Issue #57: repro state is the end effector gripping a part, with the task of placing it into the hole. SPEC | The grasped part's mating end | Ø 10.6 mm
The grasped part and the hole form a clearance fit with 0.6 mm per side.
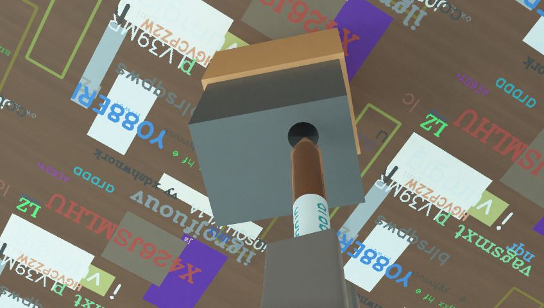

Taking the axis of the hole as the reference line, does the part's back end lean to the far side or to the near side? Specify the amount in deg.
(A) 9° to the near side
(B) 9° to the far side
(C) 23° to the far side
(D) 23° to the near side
B
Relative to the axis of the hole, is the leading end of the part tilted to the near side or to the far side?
Near side
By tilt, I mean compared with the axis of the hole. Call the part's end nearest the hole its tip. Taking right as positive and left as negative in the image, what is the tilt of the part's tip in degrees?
-2°
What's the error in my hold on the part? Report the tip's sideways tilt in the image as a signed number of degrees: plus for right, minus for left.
-2°
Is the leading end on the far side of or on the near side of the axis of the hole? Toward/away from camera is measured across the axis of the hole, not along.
Near side
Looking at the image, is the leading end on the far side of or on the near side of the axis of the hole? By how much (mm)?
Near side, 2 mm
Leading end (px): (304, 140)
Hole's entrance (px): (303, 136)
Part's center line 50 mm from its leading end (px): (312, 226)
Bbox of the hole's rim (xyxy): [287, 122, 318, 150]
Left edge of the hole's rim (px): (287, 136)
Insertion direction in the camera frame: [0.04, -0.39, 0.92]
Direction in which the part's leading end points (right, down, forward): [0.00, -0.53, 0.85]
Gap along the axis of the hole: 10 mm
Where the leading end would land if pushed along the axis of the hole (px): (304, 130)
